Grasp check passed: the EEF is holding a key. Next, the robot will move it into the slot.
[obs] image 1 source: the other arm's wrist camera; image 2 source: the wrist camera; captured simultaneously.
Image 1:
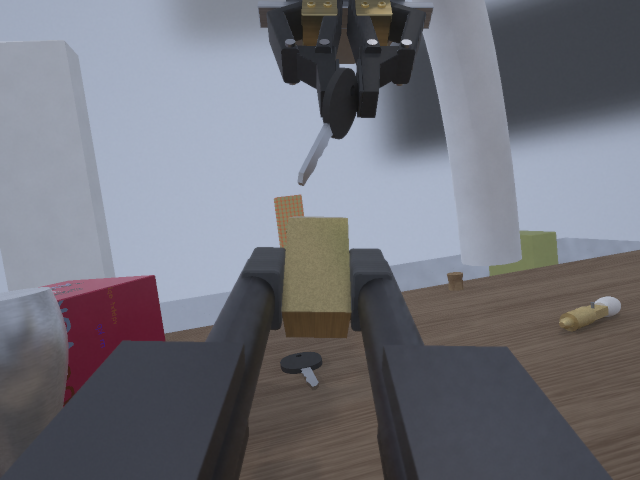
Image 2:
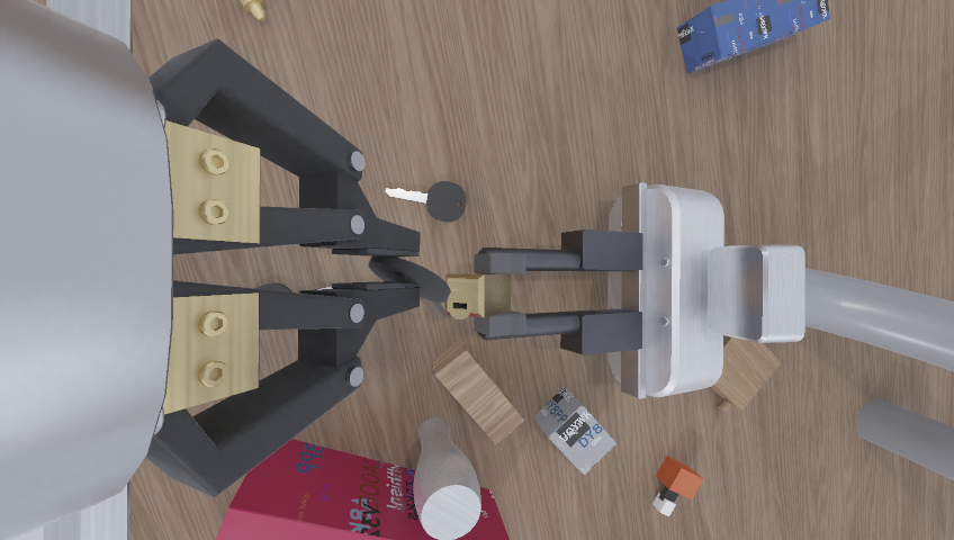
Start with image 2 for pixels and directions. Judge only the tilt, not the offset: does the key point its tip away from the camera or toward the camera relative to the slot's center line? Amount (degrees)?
Away, 20.0°
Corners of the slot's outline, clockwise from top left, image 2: (452, 302), (466, 303), (466, 309), (452, 308)
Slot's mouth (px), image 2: (459, 305)
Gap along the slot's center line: 20.8 mm
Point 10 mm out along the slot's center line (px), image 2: (448, 307)
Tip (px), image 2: (440, 315)
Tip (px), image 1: (300, 184)
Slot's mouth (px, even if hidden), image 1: (304, 232)
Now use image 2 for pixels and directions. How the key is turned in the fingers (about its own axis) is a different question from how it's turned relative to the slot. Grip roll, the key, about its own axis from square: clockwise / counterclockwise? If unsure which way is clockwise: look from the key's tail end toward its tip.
Clockwise
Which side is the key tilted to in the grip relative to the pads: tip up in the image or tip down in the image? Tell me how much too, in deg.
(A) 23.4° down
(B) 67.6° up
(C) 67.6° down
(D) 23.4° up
A
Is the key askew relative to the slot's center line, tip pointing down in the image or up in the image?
Down
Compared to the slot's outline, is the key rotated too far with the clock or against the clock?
with
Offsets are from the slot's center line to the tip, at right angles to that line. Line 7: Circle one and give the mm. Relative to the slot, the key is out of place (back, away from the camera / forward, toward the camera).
Forward, toward the camera, 2.1 mm
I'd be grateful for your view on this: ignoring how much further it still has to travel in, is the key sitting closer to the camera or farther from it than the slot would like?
closer
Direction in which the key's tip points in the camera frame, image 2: [0.16, 0.40, 0.90]
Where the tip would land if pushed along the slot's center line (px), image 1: (298, 228)
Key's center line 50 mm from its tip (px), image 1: (351, 85)
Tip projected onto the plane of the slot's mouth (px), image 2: (464, 310)
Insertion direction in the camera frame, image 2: [0.44, 0.00, 0.90]
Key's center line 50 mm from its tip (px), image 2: (398, 265)
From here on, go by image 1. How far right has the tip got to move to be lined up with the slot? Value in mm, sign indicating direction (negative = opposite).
+2.3
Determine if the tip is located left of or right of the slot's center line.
Left
